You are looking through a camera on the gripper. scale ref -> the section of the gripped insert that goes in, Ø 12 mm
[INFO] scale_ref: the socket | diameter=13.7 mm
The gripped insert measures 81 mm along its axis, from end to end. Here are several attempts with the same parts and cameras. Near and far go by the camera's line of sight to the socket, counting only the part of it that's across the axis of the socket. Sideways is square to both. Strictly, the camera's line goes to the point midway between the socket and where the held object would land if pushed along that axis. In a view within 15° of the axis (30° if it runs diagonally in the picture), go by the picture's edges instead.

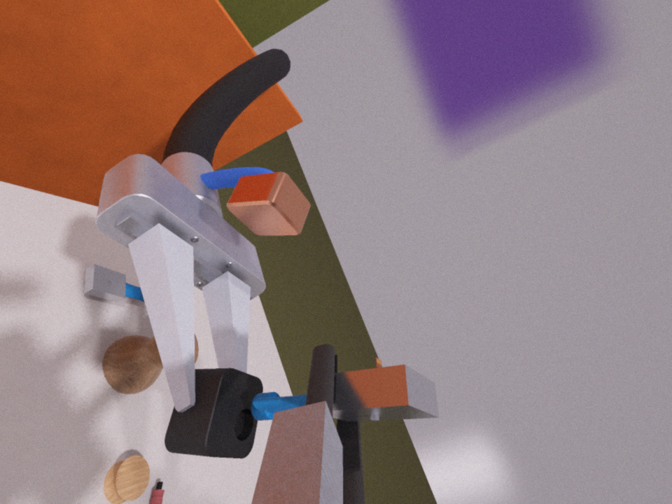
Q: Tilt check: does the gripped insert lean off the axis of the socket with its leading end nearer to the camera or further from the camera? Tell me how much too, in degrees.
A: Further, 7 degrees
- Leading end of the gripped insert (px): (259, 406)
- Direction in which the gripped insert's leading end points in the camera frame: [-0.85, 0.27, 0.45]

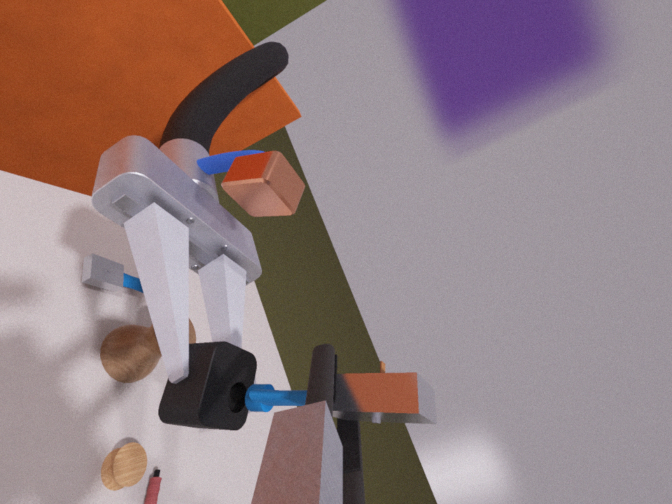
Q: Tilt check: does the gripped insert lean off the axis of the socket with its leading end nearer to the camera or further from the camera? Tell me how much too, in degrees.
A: 0 degrees
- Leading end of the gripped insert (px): (252, 397)
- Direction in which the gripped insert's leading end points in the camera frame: [-0.91, 0.16, 0.39]

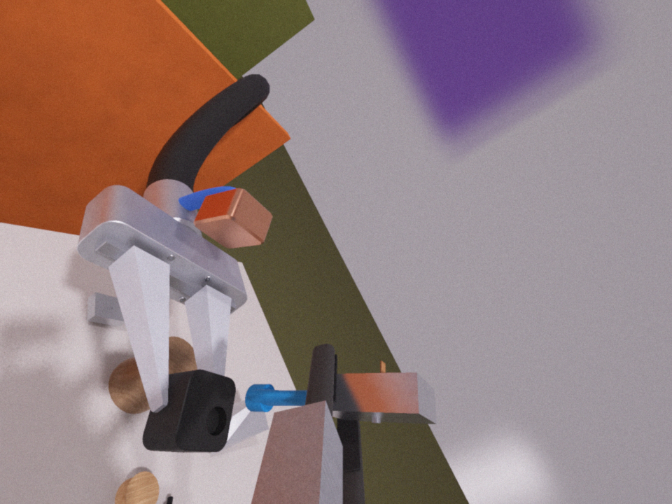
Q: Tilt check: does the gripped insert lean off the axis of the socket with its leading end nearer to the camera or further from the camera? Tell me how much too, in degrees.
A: Nearer, 4 degrees
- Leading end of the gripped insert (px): (252, 397)
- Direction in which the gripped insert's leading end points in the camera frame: [-0.91, 0.16, 0.39]

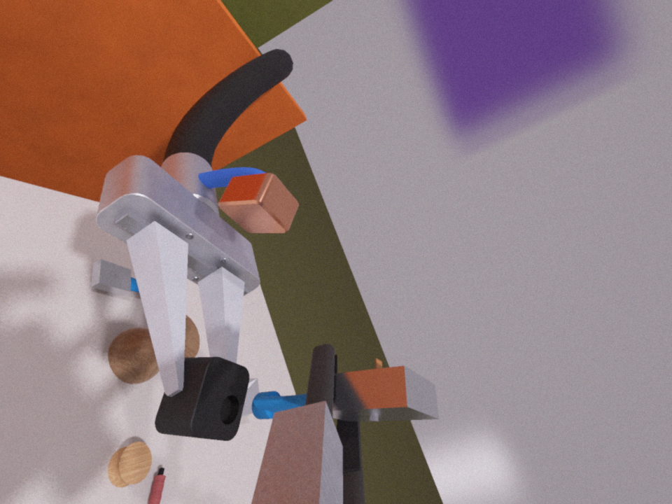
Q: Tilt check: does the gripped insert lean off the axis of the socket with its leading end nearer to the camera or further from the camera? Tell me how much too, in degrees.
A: Further, 7 degrees
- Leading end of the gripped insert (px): (260, 405)
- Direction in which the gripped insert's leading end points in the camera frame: [-0.85, 0.27, 0.46]

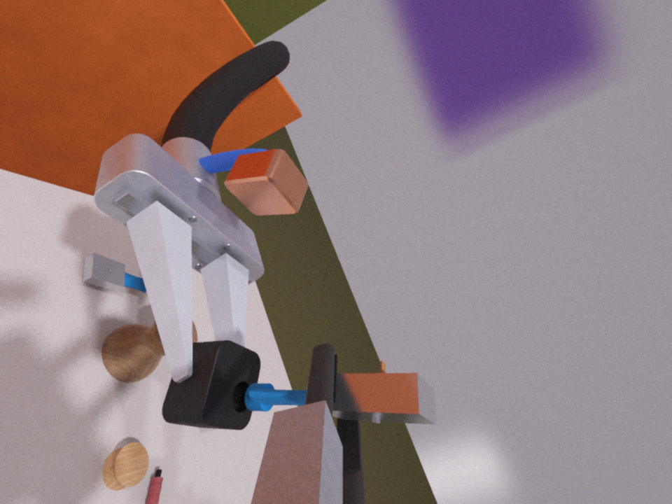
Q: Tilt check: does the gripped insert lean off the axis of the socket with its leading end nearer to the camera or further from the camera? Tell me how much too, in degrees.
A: 0 degrees
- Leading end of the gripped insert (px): (252, 396)
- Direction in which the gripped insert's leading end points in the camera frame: [-0.91, 0.15, 0.38]

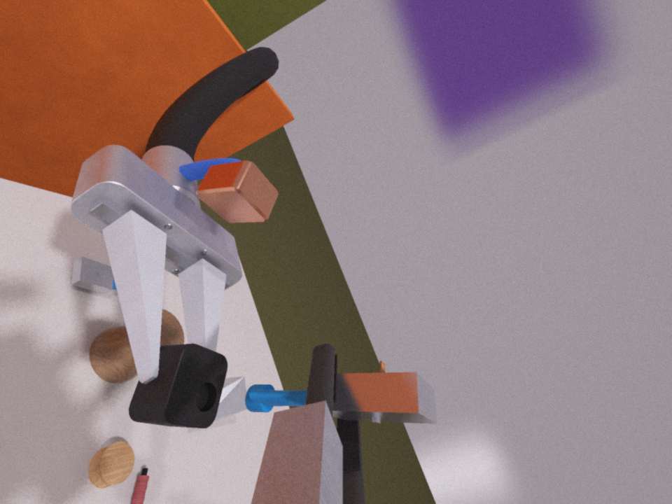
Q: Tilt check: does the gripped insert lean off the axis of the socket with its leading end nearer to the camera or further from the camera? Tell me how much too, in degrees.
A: 0 degrees
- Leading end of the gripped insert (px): (253, 398)
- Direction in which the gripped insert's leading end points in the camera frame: [-0.91, 0.16, 0.39]

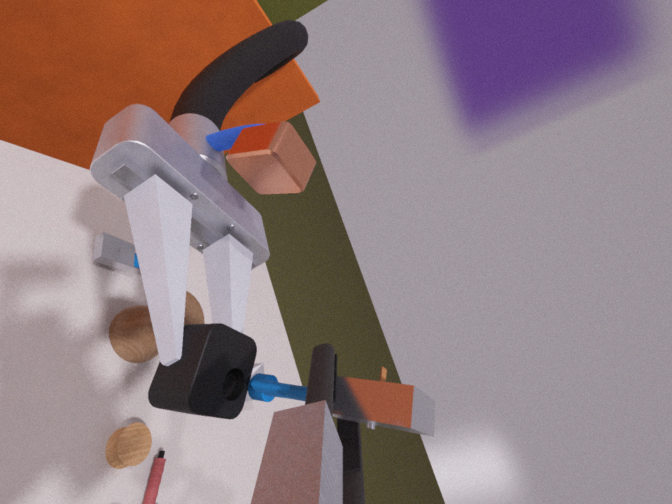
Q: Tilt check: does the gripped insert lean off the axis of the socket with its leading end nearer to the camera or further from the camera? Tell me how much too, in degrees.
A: Further, 2 degrees
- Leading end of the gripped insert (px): (256, 386)
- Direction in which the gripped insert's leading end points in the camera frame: [-0.88, 0.07, 0.48]

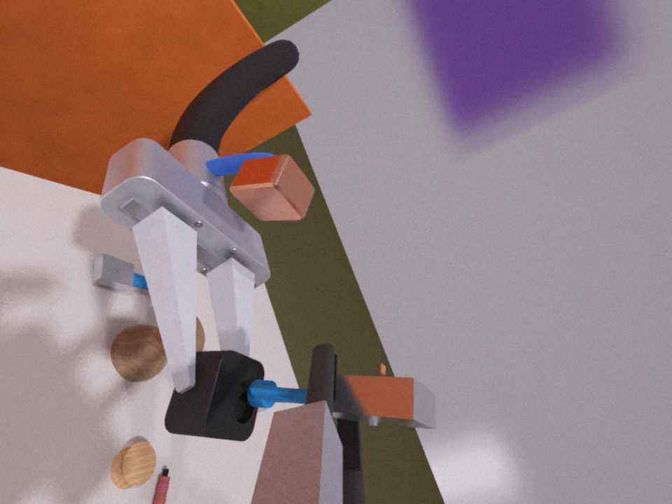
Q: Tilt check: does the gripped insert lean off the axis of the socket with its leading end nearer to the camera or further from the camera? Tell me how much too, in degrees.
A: Further, 2 degrees
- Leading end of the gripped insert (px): (255, 393)
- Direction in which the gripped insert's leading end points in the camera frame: [-0.89, 0.13, 0.44]
